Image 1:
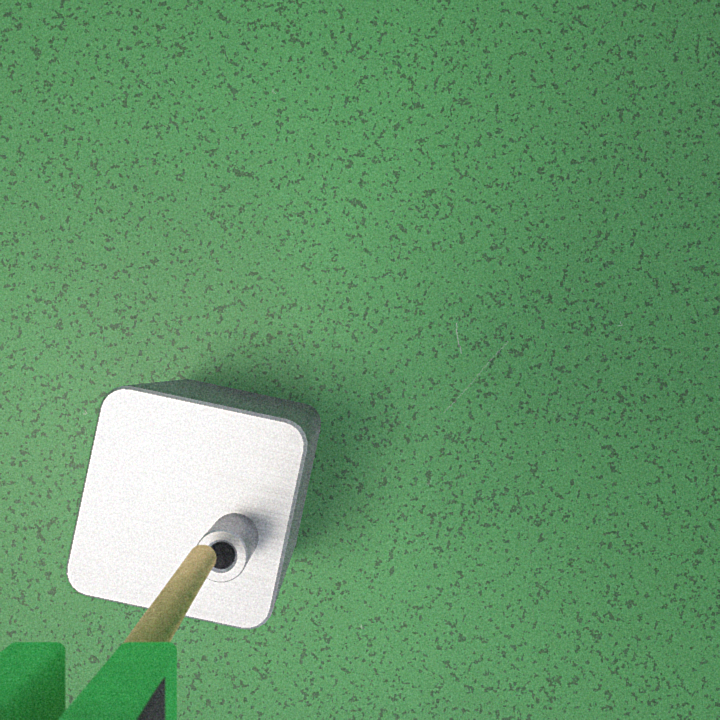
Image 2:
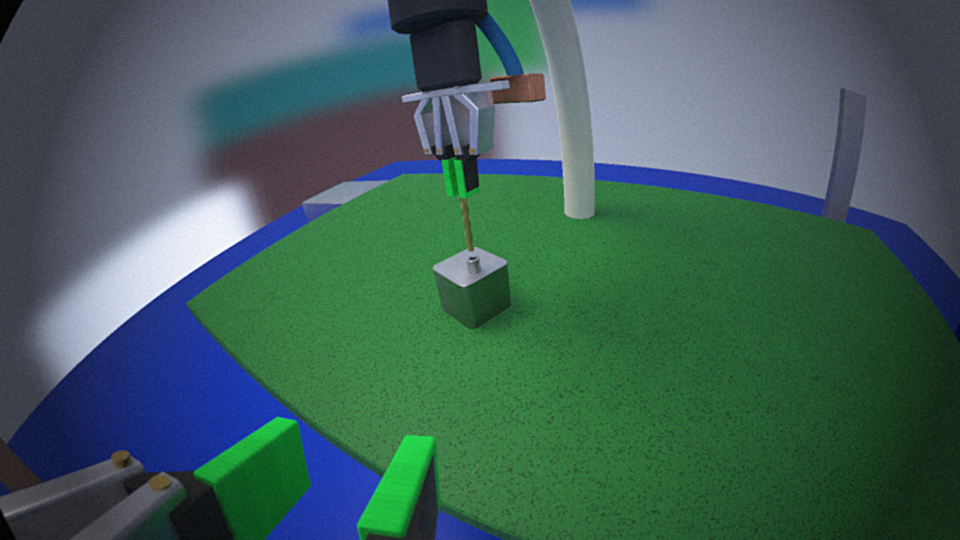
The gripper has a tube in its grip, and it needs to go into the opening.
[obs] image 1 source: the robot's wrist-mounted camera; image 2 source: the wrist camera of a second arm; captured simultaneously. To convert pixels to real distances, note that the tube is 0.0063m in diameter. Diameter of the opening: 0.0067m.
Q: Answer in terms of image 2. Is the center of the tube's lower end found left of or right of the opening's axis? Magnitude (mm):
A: 0.3 mm left

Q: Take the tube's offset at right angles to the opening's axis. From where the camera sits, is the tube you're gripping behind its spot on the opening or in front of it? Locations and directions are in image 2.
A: Behind

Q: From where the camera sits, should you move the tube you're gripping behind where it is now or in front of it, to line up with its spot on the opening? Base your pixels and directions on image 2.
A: In front

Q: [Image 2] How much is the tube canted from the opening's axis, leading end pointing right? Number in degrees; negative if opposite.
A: 0

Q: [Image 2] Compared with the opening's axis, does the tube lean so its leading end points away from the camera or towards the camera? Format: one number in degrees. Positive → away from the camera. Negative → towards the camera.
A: 3

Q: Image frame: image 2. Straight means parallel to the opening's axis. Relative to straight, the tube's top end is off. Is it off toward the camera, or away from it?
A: toward

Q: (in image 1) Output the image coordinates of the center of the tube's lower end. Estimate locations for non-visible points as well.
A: [202, 558]

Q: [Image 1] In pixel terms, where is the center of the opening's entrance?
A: [220, 556]

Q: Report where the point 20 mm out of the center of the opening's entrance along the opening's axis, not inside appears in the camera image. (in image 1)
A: [195, 592]

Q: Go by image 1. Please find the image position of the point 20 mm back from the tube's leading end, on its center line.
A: [175, 599]

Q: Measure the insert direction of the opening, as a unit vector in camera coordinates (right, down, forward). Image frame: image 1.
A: [0.00, 0.00, 1.00]

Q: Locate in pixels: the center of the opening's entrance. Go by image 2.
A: [472, 257]

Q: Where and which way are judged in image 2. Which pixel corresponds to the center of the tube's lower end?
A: [470, 249]

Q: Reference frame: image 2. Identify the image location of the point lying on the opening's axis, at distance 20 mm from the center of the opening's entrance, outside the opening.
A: [469, 238]

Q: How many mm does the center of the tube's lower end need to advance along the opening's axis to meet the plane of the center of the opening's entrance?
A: 6.9 mm

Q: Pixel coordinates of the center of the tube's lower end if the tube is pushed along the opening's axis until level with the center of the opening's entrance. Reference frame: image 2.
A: [471, 256]

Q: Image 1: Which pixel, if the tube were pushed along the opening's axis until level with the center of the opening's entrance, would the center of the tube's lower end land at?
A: [210, 547]

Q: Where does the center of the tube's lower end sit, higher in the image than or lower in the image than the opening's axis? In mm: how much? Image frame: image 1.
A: 2.1 mm higher
